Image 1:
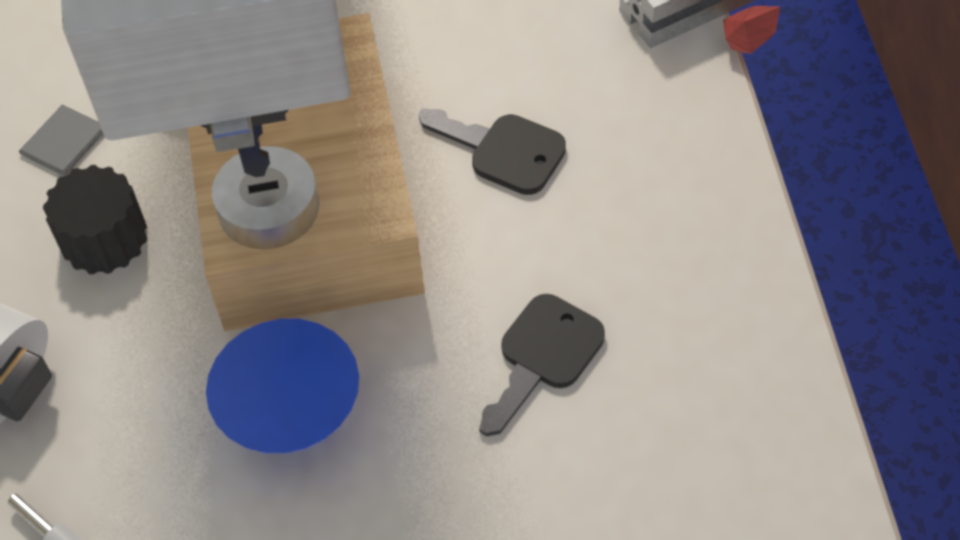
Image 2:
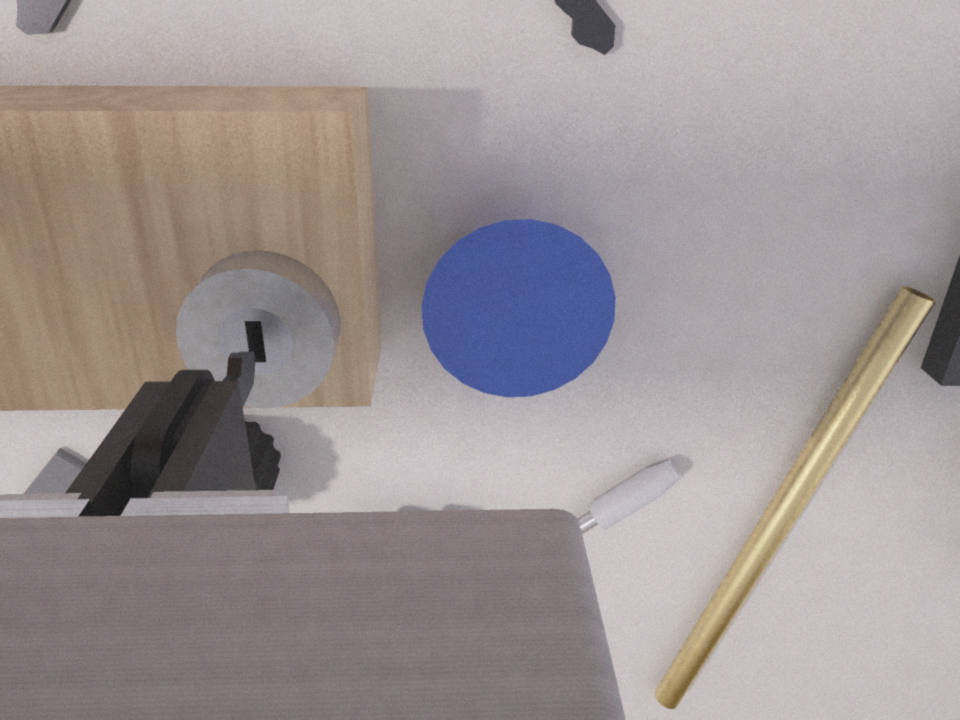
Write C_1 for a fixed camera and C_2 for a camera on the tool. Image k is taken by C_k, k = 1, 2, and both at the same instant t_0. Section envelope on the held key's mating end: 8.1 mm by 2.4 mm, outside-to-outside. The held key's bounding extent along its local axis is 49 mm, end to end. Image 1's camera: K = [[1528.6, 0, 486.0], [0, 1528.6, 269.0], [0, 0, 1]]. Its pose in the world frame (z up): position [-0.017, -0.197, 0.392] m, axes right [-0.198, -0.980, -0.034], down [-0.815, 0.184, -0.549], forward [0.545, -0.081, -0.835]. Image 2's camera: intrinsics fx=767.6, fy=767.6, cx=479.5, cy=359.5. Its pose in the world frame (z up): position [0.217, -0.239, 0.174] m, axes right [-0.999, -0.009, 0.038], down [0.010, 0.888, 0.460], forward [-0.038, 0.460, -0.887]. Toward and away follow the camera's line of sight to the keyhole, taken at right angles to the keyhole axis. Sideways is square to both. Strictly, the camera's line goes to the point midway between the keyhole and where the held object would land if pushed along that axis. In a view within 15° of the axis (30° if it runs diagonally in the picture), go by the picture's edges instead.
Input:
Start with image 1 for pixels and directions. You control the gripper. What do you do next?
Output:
It's lined up and straight, so push it straight in.
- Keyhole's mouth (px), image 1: x=263, y=187
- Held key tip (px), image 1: x=259, y=173
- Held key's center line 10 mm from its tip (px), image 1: x=254, y=151
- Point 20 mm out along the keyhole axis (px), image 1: x=252, y=144
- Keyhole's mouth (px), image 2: x=255, y=341
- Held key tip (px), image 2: x=247, y=357
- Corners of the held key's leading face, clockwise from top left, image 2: x=240, y=351, x=253, y=351, x=255, y=363, x=242, y=363
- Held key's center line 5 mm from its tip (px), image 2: x=241, y=370
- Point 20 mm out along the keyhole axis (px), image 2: x=229, y=394
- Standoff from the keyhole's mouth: 6.5 mm
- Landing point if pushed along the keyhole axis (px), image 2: x=255, y=341
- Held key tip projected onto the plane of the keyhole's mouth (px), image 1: x=263, y=187
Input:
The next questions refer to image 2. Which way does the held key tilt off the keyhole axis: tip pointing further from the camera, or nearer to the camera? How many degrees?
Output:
0.0°
